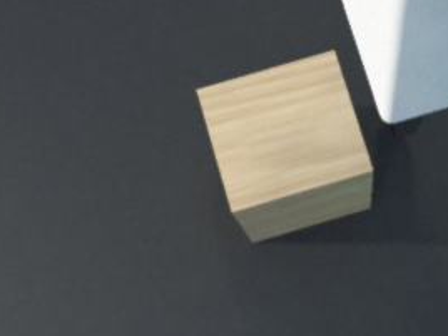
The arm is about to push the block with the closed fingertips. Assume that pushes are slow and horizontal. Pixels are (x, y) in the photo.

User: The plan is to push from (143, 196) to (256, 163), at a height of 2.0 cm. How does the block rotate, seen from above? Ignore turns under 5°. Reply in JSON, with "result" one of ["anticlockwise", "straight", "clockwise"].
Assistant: {"result": "straight"}
